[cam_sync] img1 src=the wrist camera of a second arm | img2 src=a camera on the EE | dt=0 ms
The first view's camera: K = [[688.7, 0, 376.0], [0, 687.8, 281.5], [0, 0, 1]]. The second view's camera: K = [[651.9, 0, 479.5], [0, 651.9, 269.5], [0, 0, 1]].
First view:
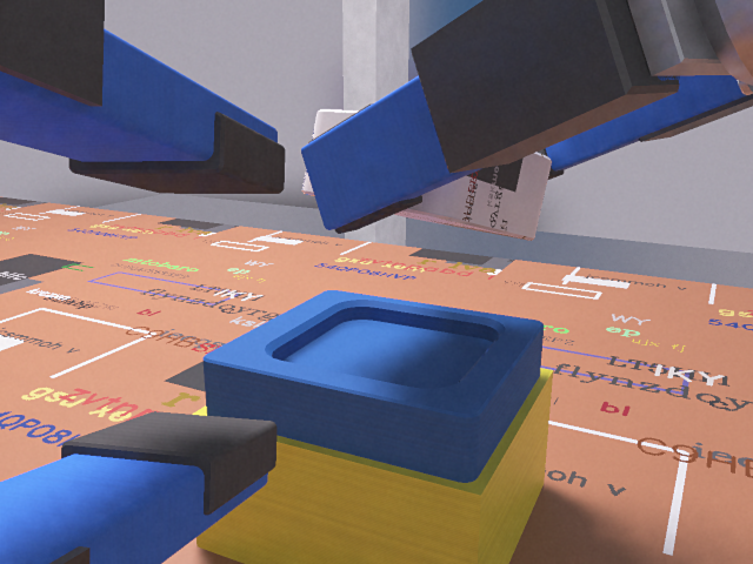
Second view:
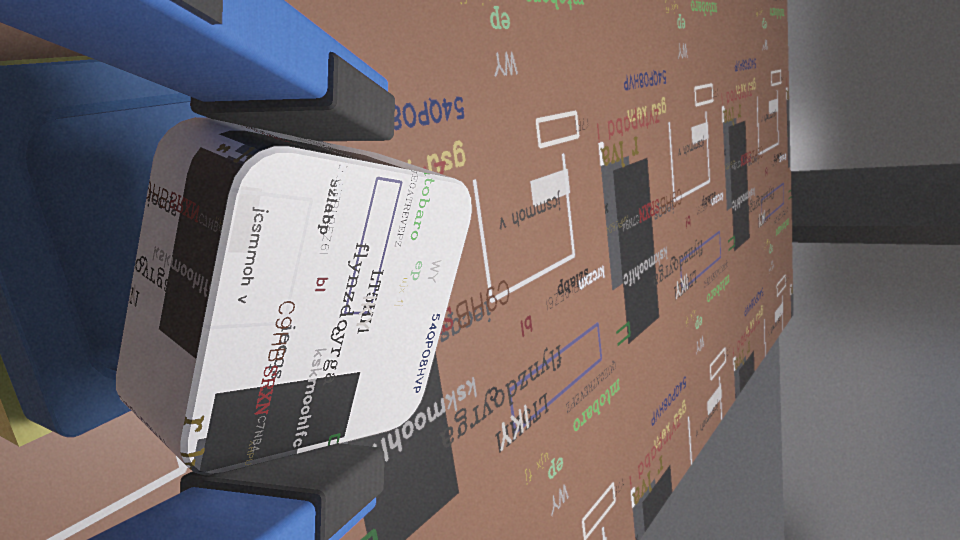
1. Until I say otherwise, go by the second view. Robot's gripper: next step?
Tilt the held workpiece's back end 16.3° up in the image, pivoting on its leading end. Twist it 18.8° counterclockwise, as seen from its back end. Shift the held workpiece 9 mm up in the image and 3 mm farther from the camera. Then push it straight in.

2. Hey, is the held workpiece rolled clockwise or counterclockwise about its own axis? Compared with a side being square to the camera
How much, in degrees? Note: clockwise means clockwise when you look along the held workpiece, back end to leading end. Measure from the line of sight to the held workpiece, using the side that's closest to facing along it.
24.2° counterclockwise
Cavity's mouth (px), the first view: [389, 336]
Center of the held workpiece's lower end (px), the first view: [418, 217]
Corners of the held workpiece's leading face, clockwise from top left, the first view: [293, 191], [432, 216], [540, 242], [408, 217]
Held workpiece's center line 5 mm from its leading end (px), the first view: [421, 201]
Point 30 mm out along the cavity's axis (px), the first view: [390, 244]
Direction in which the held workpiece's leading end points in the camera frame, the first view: [-0.20, 0.98, 0.08]
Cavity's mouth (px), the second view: [191, 226]
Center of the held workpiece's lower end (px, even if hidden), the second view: [272, 270]
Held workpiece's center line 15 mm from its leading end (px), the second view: [315, 295]
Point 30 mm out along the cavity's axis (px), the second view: [263, 226]
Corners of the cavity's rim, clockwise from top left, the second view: [15, 122], [261, 91], [311, 297], [107, 387]
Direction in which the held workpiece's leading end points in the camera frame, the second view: [-0.75, -0.32, 0.58]
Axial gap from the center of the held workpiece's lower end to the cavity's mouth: 38 mm
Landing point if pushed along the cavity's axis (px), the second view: [179, 264]
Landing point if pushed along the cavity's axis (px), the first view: [415, 331]

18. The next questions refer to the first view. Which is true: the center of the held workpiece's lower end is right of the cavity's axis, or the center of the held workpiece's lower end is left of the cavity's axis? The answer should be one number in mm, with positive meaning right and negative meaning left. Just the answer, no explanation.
8

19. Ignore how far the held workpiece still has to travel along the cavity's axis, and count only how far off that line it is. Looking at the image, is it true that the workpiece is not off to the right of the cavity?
No
